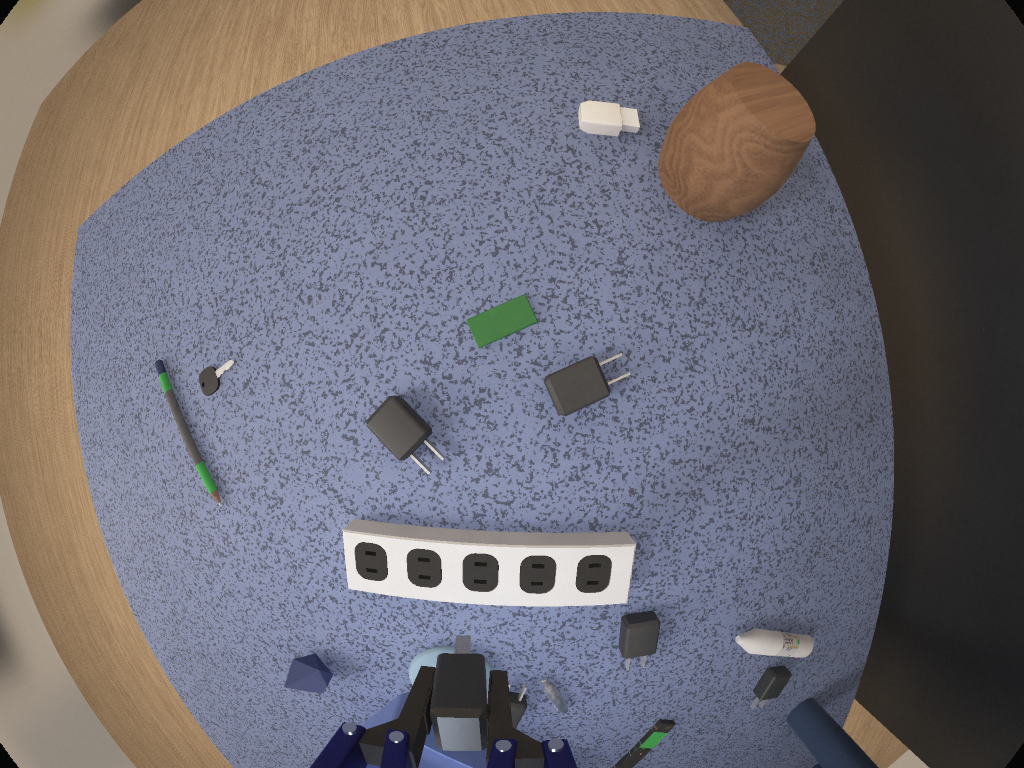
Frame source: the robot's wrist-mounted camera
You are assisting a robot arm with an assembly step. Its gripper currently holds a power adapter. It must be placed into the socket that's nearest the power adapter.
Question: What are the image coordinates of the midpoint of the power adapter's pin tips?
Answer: (464, 646)

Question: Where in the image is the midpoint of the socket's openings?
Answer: (480, 573)

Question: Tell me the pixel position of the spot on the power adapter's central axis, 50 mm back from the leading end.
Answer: (460, 734)

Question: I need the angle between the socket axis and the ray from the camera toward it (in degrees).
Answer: 28°

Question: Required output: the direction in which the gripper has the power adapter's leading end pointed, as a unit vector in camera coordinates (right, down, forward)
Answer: [-0.07, -0.04, 1.00]

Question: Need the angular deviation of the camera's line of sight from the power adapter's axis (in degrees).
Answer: 41°

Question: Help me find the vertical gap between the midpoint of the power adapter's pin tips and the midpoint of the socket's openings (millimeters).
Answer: 79 mm

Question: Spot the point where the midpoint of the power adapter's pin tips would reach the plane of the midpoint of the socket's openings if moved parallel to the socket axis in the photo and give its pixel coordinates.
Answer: (478, 569)

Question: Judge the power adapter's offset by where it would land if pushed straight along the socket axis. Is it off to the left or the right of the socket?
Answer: left

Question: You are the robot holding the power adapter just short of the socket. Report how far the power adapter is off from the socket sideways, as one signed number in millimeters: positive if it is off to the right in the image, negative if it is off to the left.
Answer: -2 mm

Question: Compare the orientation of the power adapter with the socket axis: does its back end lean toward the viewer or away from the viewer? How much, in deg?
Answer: away, 2°

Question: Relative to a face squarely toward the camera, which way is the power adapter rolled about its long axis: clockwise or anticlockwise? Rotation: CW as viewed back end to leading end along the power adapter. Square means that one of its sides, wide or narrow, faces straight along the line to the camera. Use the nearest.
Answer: anticlockwise

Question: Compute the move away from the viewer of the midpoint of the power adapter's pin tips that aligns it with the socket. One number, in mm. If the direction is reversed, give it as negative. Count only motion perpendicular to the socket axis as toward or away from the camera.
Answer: +3

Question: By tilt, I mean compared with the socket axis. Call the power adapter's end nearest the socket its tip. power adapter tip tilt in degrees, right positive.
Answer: -4

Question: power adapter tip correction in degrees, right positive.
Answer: 4
